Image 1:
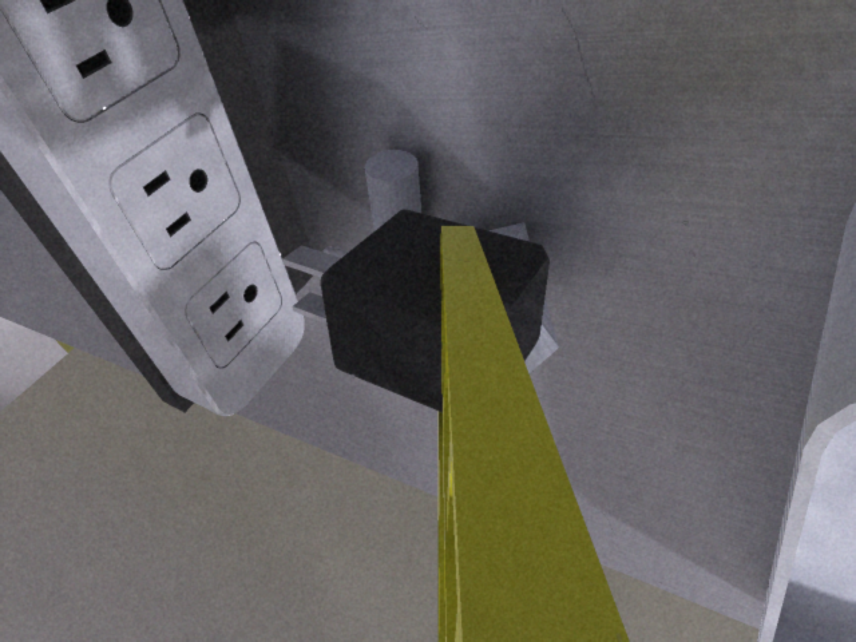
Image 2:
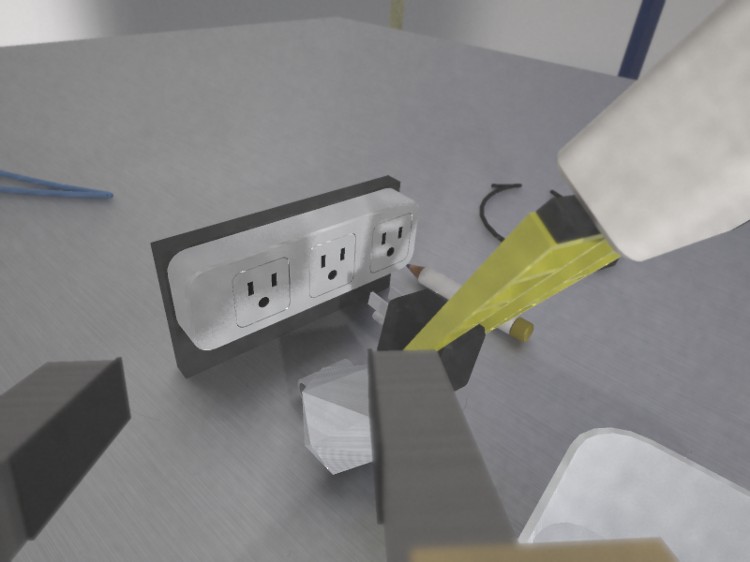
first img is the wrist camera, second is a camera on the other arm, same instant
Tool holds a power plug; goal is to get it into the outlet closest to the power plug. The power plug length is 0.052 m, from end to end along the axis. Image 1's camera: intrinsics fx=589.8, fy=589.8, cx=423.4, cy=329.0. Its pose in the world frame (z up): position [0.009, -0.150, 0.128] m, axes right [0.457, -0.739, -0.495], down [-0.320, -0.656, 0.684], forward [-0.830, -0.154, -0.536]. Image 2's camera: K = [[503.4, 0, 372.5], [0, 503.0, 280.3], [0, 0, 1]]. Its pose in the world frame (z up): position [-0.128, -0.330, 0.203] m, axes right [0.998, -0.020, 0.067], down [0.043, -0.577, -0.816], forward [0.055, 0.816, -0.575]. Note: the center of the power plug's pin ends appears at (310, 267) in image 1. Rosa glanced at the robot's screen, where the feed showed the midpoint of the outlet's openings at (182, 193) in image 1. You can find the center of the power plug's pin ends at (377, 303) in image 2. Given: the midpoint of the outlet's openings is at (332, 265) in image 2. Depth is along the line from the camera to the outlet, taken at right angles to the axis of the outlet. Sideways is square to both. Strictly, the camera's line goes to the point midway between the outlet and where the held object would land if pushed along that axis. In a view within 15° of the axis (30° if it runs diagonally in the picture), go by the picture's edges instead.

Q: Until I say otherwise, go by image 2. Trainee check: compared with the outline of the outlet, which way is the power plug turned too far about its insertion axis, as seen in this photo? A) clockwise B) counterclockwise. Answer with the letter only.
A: A
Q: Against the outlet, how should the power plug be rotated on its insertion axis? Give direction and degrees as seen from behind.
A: Anticlockwise 10°
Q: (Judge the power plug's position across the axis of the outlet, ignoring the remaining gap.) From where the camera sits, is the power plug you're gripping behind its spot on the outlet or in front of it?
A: In front
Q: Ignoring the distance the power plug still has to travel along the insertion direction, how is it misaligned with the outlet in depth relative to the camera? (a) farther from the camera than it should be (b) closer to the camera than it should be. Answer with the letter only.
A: b
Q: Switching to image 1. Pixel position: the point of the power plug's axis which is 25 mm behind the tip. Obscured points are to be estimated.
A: (402, 298)
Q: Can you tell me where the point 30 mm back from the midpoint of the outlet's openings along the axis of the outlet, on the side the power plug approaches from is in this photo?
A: (270, 220)
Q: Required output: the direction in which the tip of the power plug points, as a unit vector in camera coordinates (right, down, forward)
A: [-0.86, -0.30, 0.40]
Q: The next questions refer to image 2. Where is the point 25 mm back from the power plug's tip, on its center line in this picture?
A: (414, 332)
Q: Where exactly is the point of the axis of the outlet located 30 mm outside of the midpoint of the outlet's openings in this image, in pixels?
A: (368, 293)
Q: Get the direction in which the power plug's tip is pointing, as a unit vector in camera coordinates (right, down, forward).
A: [-0.65, -0.48, 0.60]
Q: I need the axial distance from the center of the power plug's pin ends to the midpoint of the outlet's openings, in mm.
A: 43.7
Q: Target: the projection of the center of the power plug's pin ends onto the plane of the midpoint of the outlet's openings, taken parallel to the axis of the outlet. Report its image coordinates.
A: (323, 261)
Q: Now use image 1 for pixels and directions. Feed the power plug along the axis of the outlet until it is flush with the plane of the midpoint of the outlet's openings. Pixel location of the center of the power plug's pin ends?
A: (178, 222)
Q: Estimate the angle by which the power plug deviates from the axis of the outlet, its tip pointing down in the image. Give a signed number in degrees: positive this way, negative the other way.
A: 0
